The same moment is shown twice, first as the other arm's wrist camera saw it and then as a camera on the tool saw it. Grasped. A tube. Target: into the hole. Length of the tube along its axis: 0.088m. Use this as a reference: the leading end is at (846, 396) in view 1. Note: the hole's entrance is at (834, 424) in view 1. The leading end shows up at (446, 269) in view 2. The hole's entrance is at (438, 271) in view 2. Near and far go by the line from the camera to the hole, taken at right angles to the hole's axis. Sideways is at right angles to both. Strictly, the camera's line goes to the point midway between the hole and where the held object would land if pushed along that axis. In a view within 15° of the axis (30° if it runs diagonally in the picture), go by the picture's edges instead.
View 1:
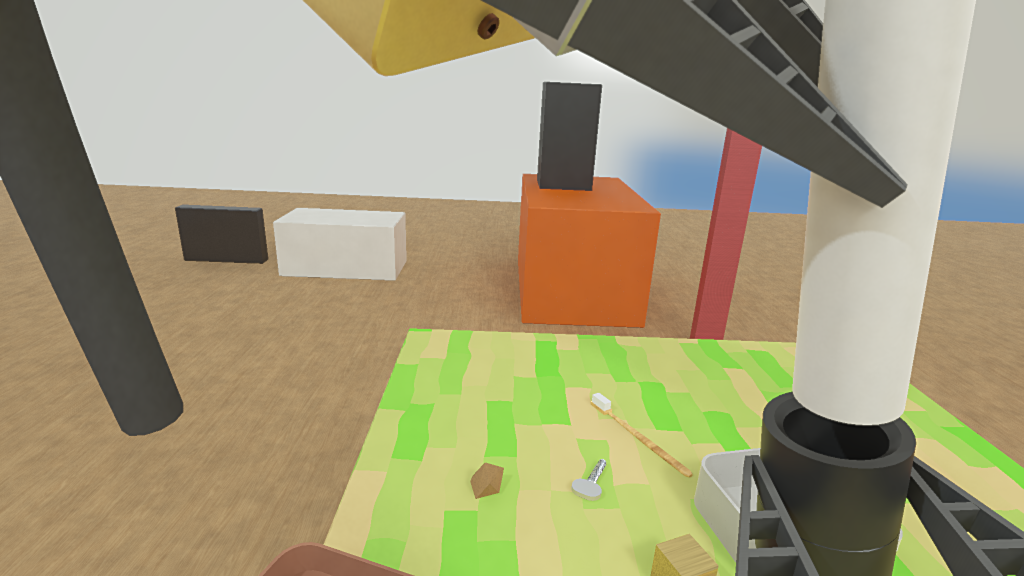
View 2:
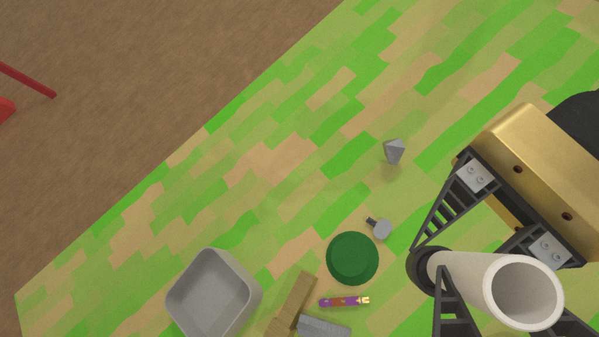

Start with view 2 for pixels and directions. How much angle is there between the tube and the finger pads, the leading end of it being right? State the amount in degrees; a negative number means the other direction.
7
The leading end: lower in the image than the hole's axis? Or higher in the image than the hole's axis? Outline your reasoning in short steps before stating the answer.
Leading end at (446, 269), hole at (438, 271)
Gap along the axis ≈ 9.0 mm
Pushed straight in, it lands at (442, 268)
Its miss has a component of 3.2 px up in the image
Scale that way ≈ 1.89 px/mm
Offset = 3.2 / 1.89 = 1.7 mm
Answer: Higher
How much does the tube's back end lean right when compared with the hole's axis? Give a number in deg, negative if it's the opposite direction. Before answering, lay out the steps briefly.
Leading end at (446, 269)
50 mm back along its center line: (477, 278)
If it were straight, that would be at (475, 279)
The difference has a component of 2.0 px right
At about 2.88 px/mm, that's 2.0 / 2.88 = 0.7 mm
Its back end leans asin(0.7 / 50) = 1° that way, so its leading end points left
Answer: 1
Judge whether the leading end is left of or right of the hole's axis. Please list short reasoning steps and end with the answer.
Leading end at (446, 269), hole at (438, 271)
Gap along the axis ≈ 9.0 mm
Pushed straight in, it lands at (442, 268)
Its miss has a component of 4.7 px right
Scale that way ≈ 1.92 px/mm
Offset = 4.7 / 1.92 = 2.4 mm
Answer: Right
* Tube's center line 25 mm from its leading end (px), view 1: (860, 282)
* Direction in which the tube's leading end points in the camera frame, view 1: [0.11, 0.93, 0.36]
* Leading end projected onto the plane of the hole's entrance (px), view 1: (841, 433)
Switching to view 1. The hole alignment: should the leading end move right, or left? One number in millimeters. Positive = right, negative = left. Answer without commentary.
-1.4
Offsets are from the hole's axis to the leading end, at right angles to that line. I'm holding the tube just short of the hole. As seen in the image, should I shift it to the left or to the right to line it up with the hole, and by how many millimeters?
To the left, 1.4 mm
